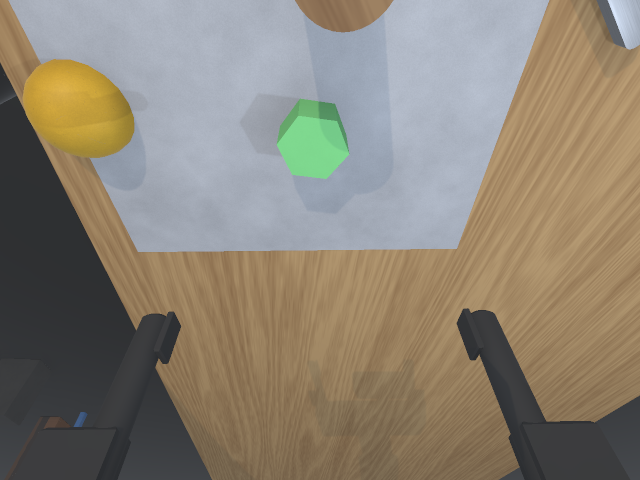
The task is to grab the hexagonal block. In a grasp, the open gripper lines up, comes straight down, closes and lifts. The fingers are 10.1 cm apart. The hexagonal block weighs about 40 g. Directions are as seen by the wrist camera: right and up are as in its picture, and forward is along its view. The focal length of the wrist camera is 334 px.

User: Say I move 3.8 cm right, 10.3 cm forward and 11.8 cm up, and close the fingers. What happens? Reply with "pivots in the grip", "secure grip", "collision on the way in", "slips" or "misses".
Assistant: collision on the way in

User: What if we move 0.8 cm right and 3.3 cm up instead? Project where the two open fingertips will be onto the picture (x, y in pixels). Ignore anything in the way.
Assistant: (201, 227) and (482, 225)
